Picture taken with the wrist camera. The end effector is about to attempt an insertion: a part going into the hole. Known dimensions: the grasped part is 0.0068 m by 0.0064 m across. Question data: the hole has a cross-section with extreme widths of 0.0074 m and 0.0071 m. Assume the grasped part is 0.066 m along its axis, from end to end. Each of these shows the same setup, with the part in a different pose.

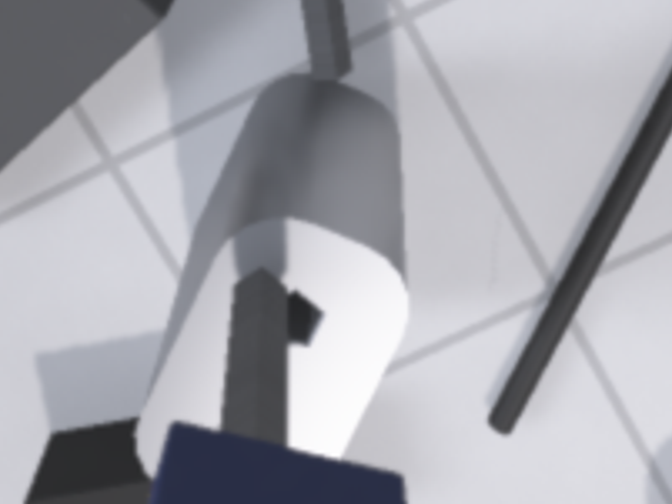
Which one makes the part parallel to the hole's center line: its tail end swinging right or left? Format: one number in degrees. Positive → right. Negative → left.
-3
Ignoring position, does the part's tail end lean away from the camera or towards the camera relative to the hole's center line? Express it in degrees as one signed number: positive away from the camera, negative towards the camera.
-9
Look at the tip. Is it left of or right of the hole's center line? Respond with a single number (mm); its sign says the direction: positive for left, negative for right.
4.5
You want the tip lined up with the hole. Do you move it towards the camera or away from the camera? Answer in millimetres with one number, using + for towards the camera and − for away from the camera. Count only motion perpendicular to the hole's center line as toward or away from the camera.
-4.1
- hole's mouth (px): (292,319)

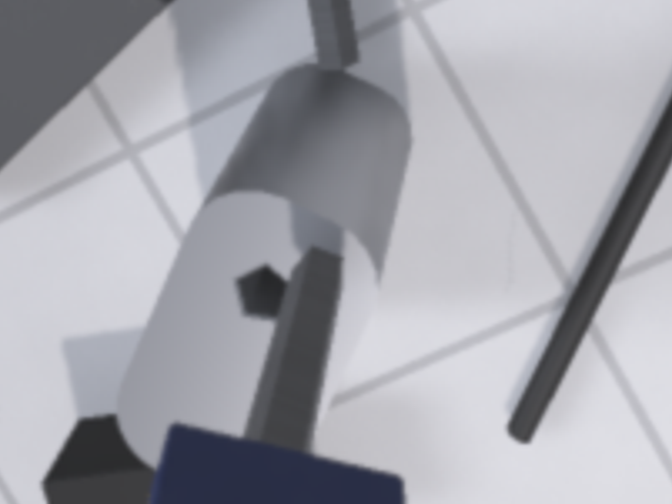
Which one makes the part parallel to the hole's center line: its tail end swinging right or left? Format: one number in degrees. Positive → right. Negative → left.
-2
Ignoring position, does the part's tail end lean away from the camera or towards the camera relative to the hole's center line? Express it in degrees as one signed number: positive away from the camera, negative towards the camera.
-5
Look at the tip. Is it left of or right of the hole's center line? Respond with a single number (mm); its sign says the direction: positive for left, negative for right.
-5.6
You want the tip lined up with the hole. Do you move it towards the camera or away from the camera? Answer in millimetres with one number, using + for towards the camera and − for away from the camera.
-7.0
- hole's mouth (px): (264,294)

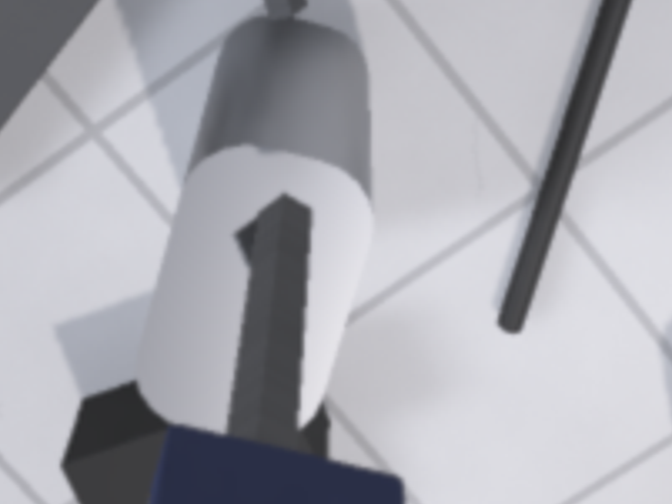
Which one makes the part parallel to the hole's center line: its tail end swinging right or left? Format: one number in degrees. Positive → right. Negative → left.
0
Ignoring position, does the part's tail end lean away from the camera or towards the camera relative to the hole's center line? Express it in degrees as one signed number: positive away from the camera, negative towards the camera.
0
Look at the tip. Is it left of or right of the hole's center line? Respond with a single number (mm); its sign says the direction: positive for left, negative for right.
-2.4
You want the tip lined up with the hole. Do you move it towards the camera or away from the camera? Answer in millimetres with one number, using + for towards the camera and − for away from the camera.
-8.3
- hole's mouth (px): (264,242)

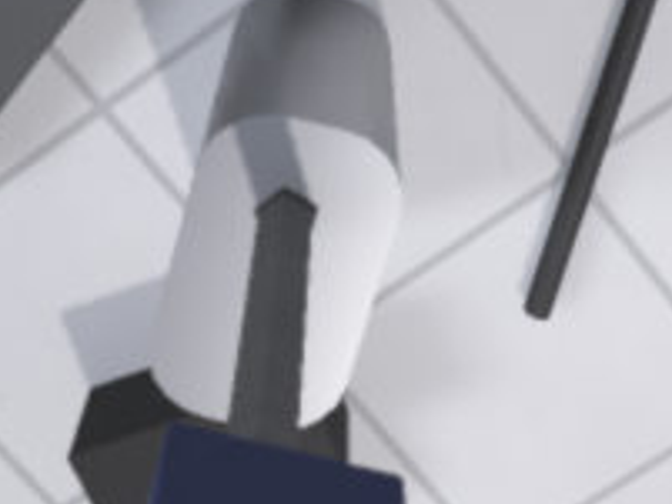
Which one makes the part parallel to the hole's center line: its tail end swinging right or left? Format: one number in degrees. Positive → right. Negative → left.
0
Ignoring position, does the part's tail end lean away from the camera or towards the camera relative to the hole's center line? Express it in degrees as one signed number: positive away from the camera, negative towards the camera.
0
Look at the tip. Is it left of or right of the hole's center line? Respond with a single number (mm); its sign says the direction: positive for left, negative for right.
0.0
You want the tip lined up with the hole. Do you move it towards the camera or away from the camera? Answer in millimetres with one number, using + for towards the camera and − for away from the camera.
0.0
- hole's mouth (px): (286,217)

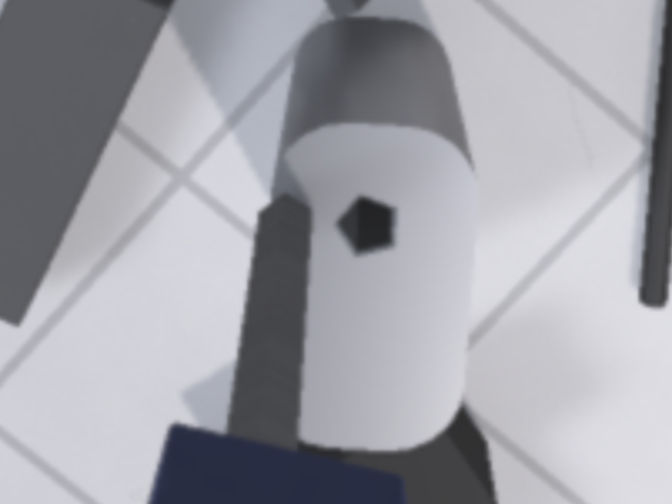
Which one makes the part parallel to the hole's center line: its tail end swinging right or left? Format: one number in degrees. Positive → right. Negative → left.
-1
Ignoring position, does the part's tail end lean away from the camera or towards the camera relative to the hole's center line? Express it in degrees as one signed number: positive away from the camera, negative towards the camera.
5
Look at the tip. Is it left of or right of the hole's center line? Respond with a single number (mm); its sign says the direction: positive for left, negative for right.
10.2
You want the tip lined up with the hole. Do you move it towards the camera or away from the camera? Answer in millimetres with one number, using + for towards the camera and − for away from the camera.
-0.5
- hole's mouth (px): (368,226)

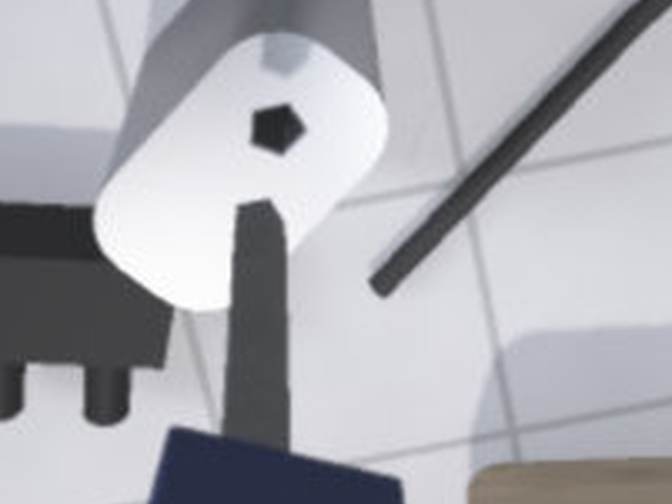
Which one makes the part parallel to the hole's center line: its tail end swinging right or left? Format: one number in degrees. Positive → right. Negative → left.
-2
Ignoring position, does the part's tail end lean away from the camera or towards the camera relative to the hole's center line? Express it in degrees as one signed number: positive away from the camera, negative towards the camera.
-2
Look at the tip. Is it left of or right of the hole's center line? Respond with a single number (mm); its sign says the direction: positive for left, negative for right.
1.7
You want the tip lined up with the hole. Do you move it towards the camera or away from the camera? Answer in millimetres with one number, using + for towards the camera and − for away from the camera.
4.4
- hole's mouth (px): (276,129)
